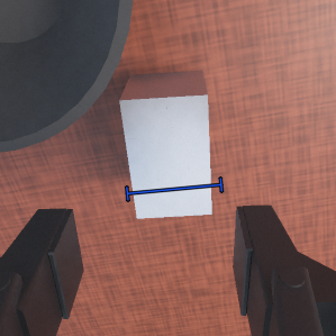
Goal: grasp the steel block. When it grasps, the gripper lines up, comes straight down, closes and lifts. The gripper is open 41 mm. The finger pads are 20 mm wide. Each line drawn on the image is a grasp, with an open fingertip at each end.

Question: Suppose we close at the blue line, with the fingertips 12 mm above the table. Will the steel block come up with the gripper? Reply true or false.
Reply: true
